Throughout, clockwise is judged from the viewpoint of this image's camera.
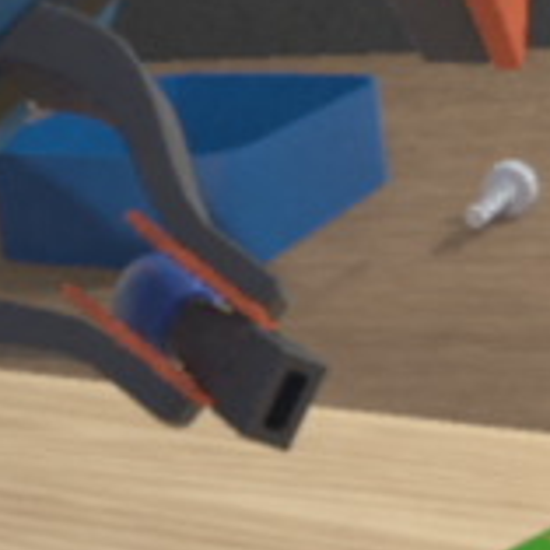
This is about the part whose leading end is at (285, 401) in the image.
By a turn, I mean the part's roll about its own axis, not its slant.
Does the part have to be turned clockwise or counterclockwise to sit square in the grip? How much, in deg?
15.7 degrees clockwise
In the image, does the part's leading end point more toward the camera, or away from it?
Toward
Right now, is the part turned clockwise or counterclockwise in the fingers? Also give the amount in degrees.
15.7 degrees counterclockwise
